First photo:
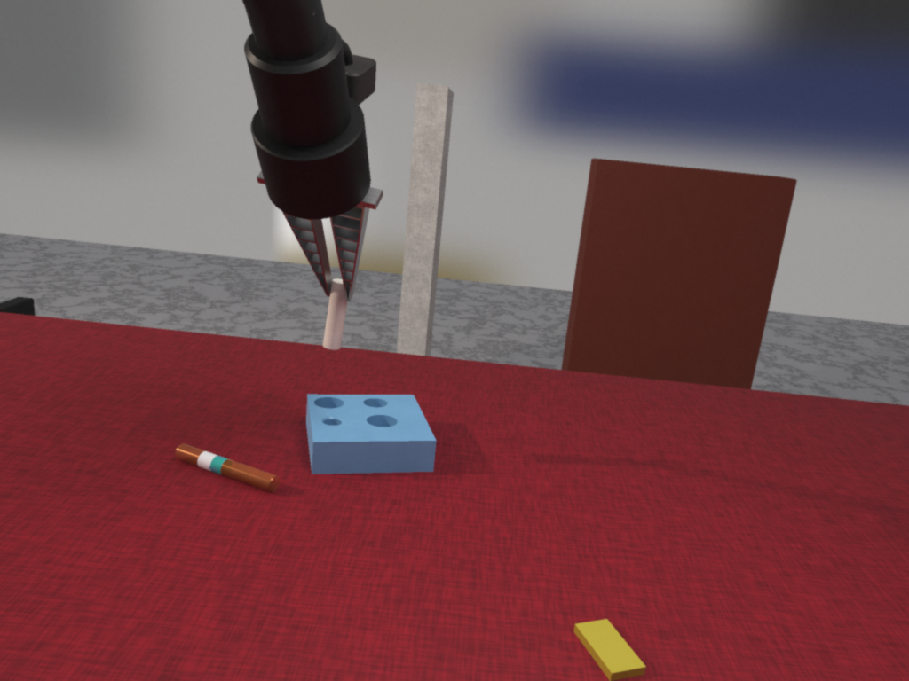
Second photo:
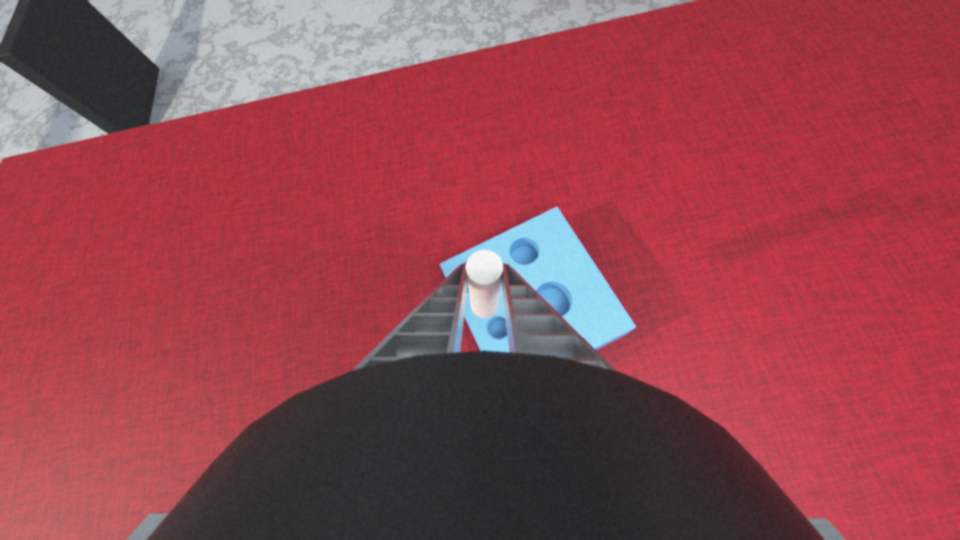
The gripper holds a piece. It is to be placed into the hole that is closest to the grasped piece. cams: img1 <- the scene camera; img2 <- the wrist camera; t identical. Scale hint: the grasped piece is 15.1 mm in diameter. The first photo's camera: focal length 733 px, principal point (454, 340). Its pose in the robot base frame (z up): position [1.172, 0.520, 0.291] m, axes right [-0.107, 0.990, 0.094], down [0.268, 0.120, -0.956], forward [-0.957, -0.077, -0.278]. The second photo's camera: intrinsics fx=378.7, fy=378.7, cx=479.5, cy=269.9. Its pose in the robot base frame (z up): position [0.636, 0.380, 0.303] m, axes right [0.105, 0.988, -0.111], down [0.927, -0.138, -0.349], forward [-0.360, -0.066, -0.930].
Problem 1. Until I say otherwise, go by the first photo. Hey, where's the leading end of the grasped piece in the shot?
(331, 346)

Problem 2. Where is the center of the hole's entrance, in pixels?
(332, 421)

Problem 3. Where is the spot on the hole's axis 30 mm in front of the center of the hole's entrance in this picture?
(334, 389)

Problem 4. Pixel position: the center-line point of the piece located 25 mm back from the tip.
(335, 319)

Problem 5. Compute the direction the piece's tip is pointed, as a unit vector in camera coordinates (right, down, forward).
[-0.19, 0.94, 0.29]

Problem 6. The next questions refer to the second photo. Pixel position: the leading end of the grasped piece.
(484, 304)

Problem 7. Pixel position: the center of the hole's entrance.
(499, 326)

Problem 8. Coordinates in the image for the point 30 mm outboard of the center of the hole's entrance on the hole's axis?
(496, 317)

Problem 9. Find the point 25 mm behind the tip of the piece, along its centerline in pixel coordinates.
(484, 291)

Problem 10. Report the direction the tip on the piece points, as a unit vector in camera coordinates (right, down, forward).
[0.01, 0.35, 0.94]

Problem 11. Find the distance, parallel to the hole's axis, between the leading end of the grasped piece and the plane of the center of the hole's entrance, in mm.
69.9 mm

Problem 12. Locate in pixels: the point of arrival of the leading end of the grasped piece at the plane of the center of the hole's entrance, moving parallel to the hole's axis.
(494, 330)

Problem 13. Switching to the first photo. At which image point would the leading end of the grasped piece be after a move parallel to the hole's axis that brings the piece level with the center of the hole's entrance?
(327, 421)

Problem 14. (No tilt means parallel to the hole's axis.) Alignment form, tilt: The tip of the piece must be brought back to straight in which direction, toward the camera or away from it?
The tip must be brought back 2° toward the camera.

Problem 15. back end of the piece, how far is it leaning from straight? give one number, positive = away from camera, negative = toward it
-2°

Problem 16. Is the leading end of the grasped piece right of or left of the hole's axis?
Left

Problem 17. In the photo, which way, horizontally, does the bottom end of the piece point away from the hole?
Left

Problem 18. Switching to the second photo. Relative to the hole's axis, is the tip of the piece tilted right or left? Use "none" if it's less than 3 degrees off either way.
Left
